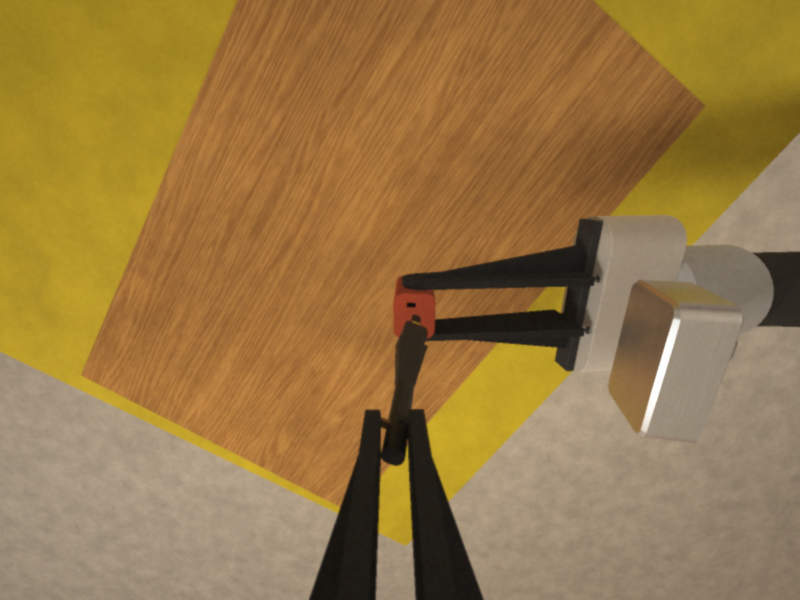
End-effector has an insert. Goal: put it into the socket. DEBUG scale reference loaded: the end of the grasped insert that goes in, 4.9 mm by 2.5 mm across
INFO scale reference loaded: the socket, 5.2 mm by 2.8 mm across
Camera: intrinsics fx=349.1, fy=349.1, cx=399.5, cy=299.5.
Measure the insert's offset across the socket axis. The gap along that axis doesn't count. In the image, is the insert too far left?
No
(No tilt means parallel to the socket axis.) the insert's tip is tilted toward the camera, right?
yes
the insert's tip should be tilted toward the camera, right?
no
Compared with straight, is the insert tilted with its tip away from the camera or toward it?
It's tilted with its tip toward the camera.
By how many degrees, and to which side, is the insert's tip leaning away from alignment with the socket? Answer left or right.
5 degrees, right
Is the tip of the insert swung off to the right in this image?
Yes.
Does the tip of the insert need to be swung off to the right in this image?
No.
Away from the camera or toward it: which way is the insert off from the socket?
away
